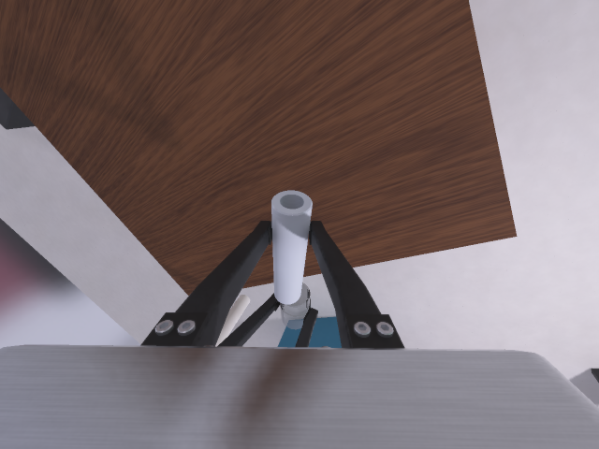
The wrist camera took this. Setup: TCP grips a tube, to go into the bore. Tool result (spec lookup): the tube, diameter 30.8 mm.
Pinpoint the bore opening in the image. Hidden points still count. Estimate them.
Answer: (295, 293)
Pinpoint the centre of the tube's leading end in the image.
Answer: (287, 291)
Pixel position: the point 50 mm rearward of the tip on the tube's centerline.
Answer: (288, 265)
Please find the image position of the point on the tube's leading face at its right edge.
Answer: (301, 291)
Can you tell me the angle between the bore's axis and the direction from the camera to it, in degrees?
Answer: 33°
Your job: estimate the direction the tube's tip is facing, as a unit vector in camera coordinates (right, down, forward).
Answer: [-0.06, 0.73, 0.68]
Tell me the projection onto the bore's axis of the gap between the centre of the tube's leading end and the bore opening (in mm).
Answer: 7.0 mm
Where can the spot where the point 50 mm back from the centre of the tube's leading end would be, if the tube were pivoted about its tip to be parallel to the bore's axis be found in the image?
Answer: (286, 263)
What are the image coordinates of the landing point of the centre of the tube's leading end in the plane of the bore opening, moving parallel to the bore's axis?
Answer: (287, 295)
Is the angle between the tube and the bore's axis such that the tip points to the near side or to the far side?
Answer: far side
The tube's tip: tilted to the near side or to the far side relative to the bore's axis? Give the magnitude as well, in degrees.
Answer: far side, 4°
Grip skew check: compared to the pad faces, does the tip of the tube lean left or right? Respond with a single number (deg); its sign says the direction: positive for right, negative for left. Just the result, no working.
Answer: -4
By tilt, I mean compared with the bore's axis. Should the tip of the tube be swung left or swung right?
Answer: It should be swung right.
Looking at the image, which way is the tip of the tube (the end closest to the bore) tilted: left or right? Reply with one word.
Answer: left
